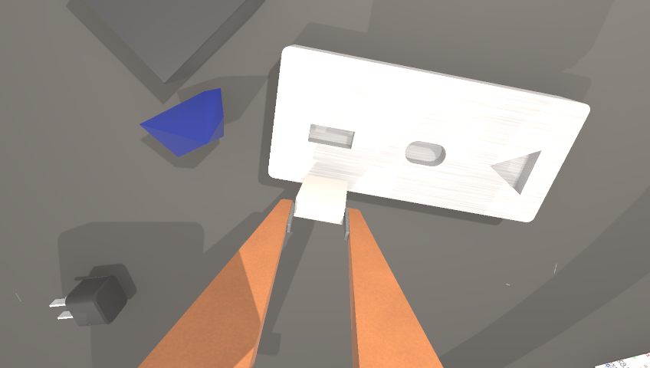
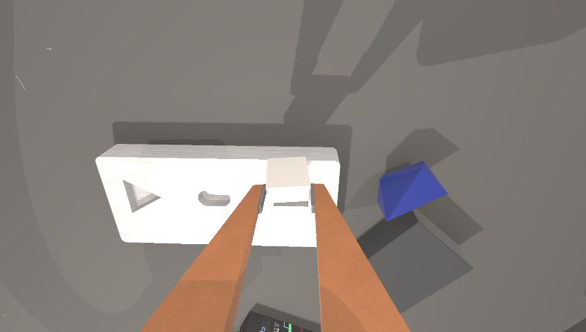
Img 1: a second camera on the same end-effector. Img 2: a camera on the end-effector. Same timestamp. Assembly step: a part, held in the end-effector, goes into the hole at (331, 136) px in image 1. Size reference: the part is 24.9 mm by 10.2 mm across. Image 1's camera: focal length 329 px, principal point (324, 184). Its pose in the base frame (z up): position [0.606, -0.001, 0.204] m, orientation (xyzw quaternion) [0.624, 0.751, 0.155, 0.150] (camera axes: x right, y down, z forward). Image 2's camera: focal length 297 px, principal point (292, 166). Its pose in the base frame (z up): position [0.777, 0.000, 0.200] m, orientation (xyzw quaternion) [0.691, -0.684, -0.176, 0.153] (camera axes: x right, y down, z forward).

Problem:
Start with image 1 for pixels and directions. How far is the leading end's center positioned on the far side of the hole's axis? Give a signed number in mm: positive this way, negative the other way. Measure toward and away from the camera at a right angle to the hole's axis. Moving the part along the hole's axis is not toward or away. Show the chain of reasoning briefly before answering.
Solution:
Image 1: leading end at (326, 185), hole at (331, 136)
Image 2: leading end at (286, 163), hole at (290, 200)
Let g be the gap along the axis, d the offset away from image 1's camera, and s the offset to the right in image 1
s ≈ -1.3 mm
In image 1 it looks 29.0 mm out along the axis: 0.29 g + 0.96 d + 0.01 s = 29.0
In image 2 it looks -24.0 mm out along the axis: 0.55 g - 0.82 d + 0.16 s = -24.0
Solving: g = 1.2 mm, d = 29.8 mm
Answer: +29.8

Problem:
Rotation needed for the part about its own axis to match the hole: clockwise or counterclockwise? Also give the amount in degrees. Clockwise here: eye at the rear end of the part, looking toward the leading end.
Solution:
Clockwise, 2°

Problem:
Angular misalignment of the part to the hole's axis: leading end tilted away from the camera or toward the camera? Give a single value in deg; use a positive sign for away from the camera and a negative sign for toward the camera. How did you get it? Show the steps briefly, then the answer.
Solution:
If it were straight, the part would be seen about 25° from end-on
It's seen about 22° from end-on
Its rear end leans 25 - 22 = 3° toward the camera, so its leading end points away from the camera
Answer: +3

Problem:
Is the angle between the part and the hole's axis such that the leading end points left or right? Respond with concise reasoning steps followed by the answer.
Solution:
Leading end at (326, 185)
30 mm back along its center line: (320, 206)
If it were straight, that would be at (324, 209)
The difference has a component of 4.2 px left
At about 1.93 px/mm, that's 4.2 / 1.93 = 2.2 mm
Its rear end leans asin(2.2 / 30) = 4° that way, so its leading end points right
Answer: Right
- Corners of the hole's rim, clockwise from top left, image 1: (310, 123), (354, 131), (351, 149), (307, 141)
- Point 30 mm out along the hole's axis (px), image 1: (330, 154)
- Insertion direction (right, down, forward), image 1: [0.03, -0.42, 0.91]
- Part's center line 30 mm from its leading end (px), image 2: (288, 188)
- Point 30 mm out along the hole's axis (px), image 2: (288, 226)
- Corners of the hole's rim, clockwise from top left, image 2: (272, 193), (308, 194), (308, 206), (273, 205)
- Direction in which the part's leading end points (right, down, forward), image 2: [-0.04, -0.49, 0.87]
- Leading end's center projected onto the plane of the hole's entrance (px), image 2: (287, 162)
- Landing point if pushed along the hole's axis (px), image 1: (326, 184)
